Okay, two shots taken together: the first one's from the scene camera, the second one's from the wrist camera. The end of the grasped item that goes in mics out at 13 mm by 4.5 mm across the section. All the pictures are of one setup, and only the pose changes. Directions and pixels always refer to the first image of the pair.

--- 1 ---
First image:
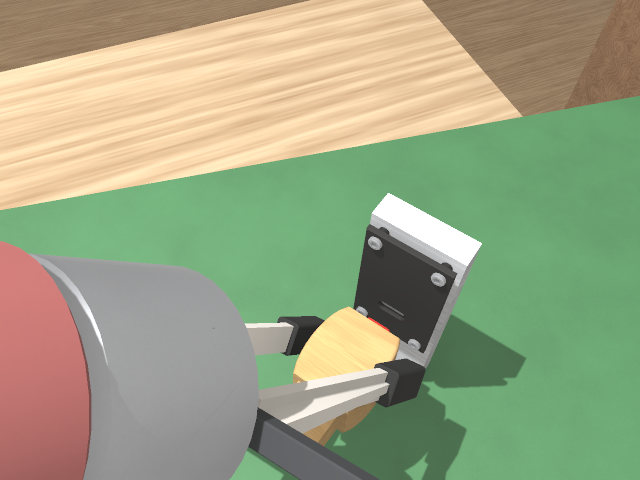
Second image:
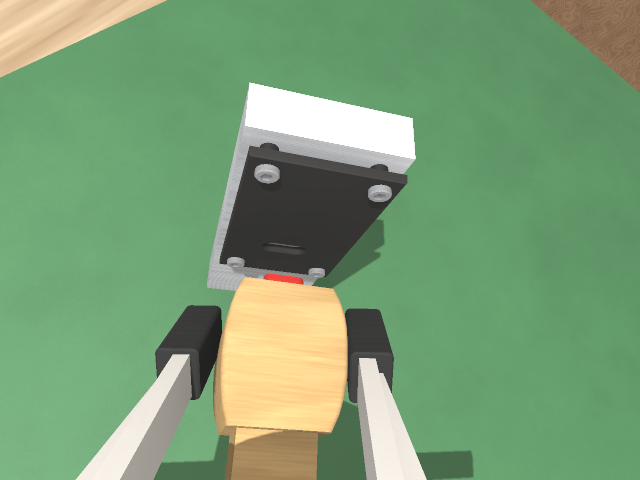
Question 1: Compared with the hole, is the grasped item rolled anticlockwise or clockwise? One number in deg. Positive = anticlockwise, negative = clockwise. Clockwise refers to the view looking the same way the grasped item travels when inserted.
1
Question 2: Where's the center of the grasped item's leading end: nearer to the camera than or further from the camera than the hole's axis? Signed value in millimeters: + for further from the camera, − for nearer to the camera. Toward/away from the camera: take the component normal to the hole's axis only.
-2.9
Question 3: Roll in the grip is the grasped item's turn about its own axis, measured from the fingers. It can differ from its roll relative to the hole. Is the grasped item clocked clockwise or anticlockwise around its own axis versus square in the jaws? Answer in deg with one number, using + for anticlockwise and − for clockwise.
-15
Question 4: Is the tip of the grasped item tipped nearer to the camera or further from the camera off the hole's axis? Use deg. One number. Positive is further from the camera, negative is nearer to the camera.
2
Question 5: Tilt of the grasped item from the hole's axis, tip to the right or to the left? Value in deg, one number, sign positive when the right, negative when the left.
2
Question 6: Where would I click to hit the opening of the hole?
(391, 310)

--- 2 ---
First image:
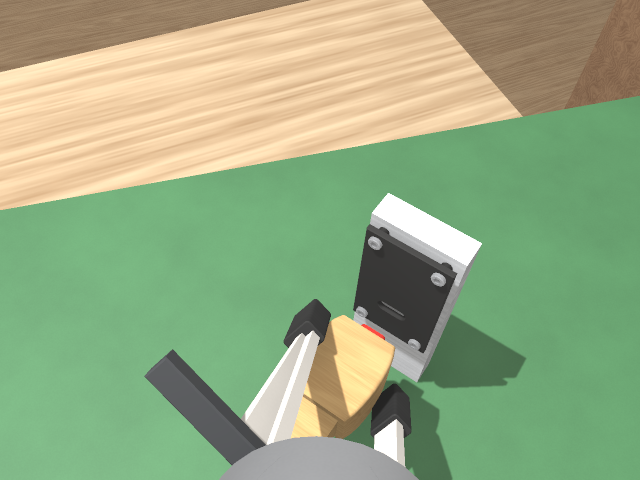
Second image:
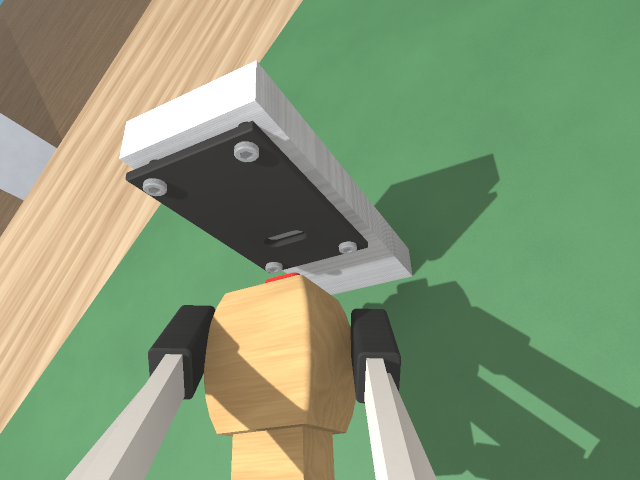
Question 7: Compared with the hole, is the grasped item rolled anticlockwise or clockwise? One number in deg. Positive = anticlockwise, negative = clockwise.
0
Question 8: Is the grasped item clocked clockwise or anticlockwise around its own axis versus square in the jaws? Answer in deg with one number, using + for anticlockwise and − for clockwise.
28
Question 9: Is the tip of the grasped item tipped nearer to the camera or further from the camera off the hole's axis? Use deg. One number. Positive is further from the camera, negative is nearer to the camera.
0
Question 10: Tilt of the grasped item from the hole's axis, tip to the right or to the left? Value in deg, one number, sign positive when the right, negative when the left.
0
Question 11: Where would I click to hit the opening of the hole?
(391, 310)

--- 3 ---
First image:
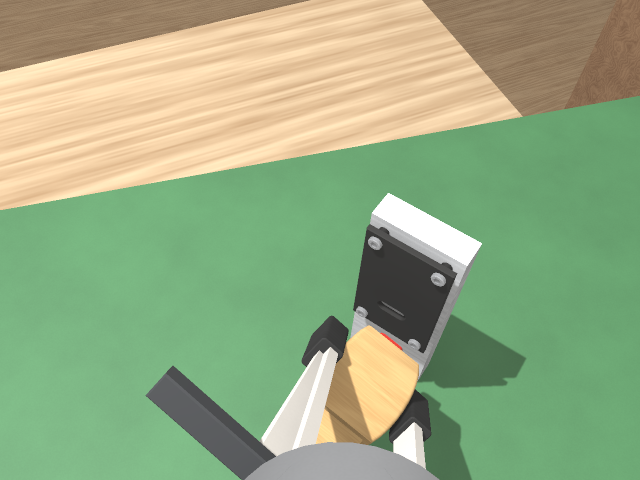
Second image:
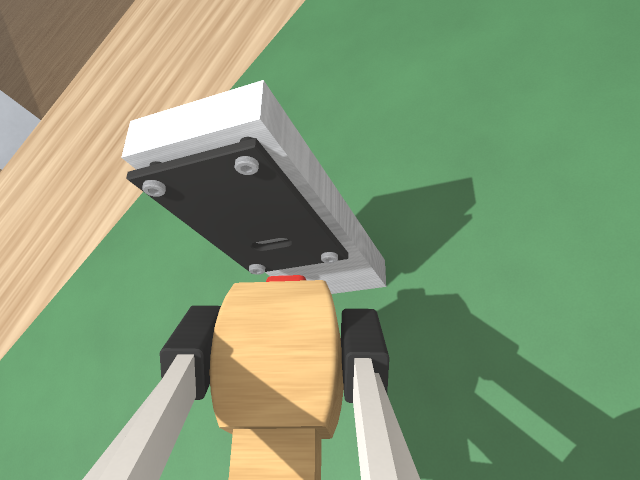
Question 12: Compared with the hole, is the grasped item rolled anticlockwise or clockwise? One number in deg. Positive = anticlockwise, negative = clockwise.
-17
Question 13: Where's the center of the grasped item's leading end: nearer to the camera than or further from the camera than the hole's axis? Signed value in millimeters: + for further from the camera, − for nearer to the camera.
-5.9
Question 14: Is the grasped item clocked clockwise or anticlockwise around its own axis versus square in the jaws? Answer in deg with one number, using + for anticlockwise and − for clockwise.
6
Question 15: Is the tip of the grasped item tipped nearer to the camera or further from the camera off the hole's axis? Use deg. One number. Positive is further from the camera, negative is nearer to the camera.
2
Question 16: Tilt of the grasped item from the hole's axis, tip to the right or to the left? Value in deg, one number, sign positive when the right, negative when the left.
-1
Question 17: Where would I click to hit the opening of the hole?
(391, 310)

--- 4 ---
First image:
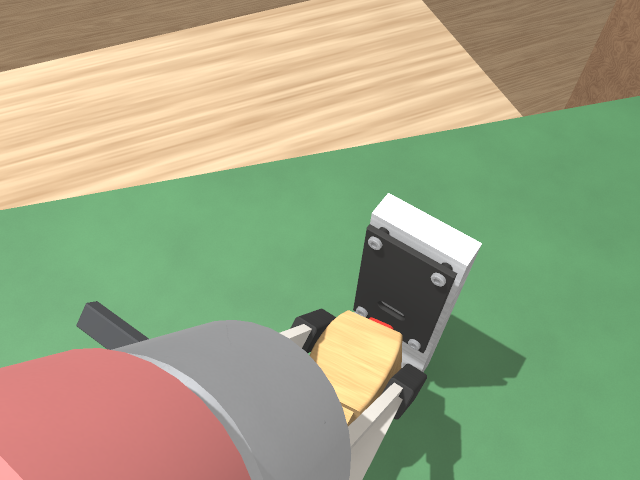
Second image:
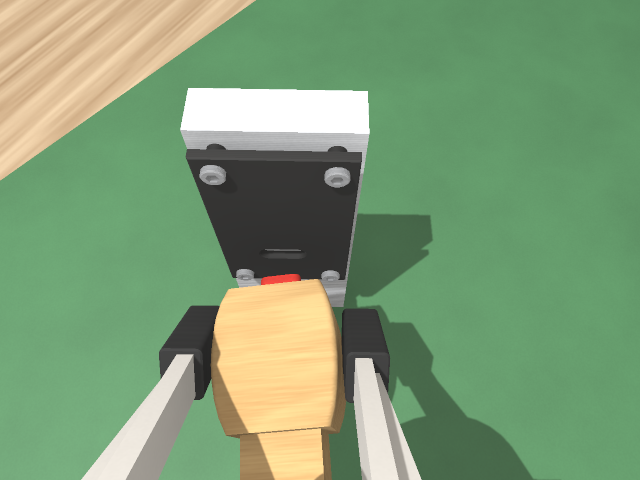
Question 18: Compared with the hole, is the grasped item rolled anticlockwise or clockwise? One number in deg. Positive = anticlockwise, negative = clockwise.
8
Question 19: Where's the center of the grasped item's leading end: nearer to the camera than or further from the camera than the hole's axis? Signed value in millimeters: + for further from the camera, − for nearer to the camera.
1.6
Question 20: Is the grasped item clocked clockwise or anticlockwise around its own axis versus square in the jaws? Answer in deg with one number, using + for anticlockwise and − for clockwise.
8
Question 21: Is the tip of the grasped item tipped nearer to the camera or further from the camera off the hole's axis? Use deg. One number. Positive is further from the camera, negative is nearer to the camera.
-1
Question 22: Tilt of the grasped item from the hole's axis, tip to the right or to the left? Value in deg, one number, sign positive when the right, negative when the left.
-5
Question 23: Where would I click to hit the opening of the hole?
(391, 310)

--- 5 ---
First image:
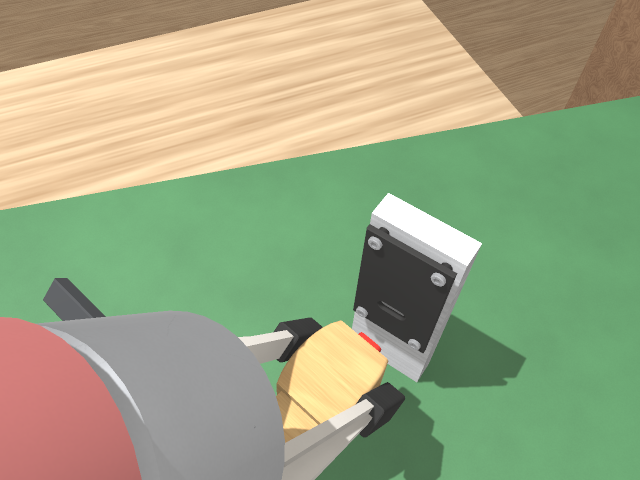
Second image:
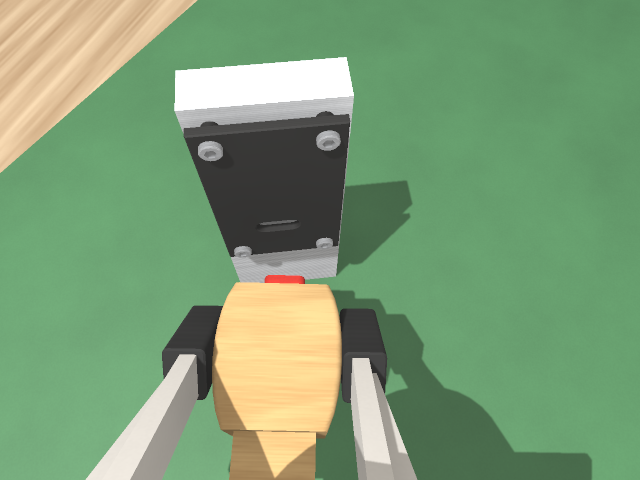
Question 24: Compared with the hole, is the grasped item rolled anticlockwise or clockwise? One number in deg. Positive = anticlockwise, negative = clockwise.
-1
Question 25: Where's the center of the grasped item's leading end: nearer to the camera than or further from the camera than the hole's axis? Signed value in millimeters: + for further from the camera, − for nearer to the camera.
-0.7
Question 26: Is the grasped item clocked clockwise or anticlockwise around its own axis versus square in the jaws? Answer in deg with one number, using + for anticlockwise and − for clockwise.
-1
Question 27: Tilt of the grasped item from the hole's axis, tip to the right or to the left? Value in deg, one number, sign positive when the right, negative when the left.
8
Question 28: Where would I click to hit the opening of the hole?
(391, 310)

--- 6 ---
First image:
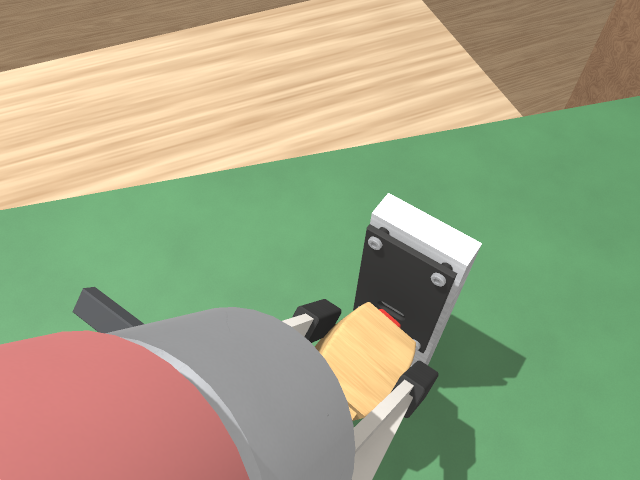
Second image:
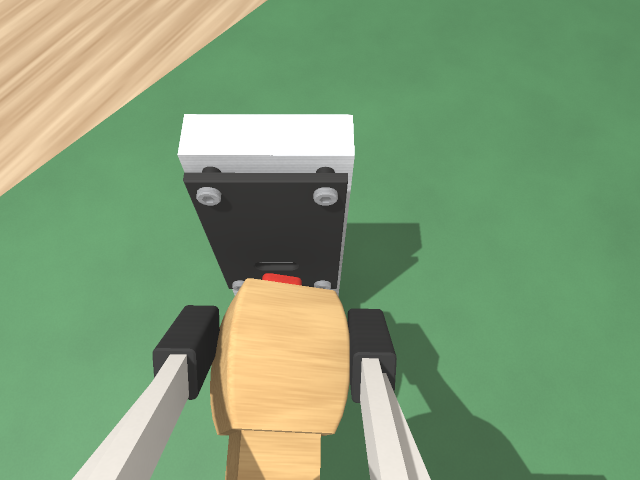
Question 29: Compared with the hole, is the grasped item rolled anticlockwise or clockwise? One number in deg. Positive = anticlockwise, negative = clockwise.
-20
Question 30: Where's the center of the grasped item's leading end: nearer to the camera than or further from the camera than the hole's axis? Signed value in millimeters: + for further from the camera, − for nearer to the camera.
-7.6
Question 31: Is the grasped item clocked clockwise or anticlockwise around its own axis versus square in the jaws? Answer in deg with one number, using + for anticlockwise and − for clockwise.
-20
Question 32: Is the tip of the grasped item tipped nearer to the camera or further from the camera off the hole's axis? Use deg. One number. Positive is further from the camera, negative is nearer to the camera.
-2
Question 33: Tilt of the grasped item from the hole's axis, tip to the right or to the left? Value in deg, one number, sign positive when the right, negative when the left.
1
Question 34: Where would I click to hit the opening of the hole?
(391, 310)
